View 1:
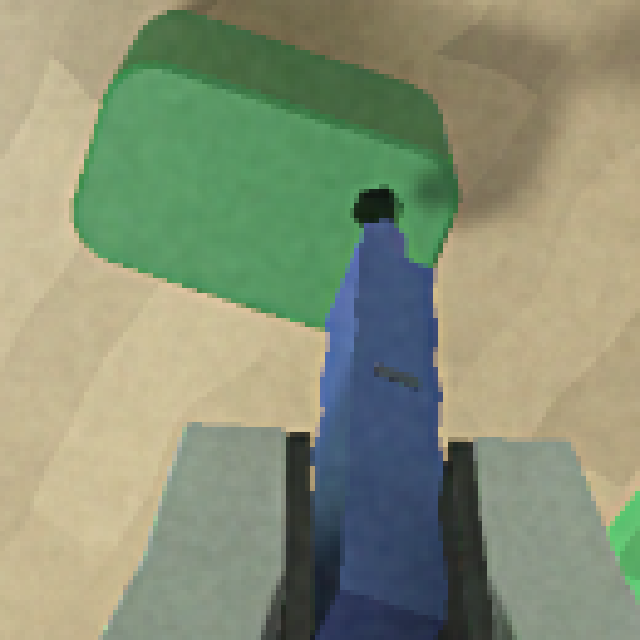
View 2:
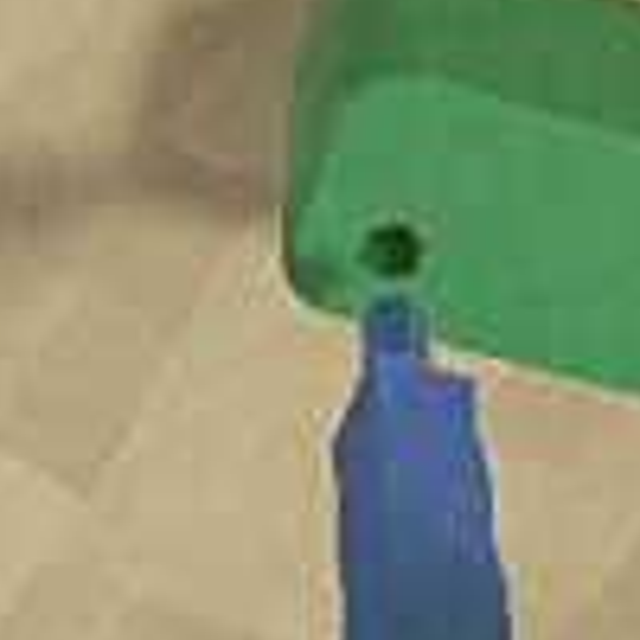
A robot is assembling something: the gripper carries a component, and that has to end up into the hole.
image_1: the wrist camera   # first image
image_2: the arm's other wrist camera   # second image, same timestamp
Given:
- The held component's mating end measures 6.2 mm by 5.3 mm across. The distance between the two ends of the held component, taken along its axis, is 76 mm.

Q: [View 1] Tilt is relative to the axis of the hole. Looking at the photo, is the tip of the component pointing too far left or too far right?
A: It's pointing too far right.
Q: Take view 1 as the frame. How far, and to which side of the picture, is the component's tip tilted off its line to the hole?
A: 2° to the right
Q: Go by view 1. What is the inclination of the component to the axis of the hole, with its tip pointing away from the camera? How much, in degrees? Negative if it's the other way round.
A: -4
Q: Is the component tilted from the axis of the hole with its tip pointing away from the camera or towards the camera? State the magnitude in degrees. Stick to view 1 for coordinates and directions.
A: 4° towards
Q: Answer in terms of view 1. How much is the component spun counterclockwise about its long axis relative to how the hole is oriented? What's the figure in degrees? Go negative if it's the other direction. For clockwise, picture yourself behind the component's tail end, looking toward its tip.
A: -1
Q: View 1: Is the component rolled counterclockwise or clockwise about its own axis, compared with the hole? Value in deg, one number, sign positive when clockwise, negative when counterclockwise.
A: 1
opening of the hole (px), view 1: (377, 210)
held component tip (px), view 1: (381, 241)
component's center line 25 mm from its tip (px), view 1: (379, 339)
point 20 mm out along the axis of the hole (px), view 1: (382, 268)
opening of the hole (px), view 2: (391, 252)
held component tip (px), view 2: (392, 320)
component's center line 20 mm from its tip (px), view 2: (406, 451)
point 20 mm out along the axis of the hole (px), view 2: (396, 383)
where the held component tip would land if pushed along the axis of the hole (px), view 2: (390, 251)
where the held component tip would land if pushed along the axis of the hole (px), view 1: (379, 210)
